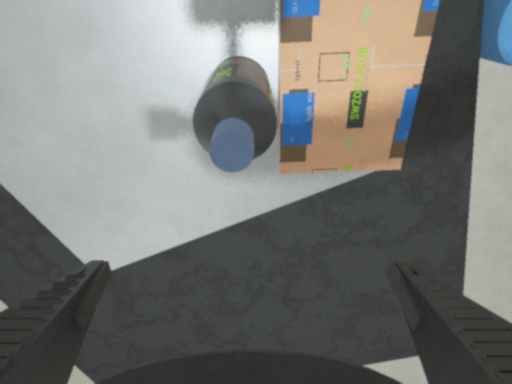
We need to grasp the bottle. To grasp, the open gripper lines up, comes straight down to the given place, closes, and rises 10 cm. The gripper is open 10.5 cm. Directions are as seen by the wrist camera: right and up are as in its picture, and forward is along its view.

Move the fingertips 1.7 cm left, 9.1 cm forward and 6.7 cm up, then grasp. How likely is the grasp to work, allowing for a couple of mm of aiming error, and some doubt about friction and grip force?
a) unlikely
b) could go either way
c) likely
c
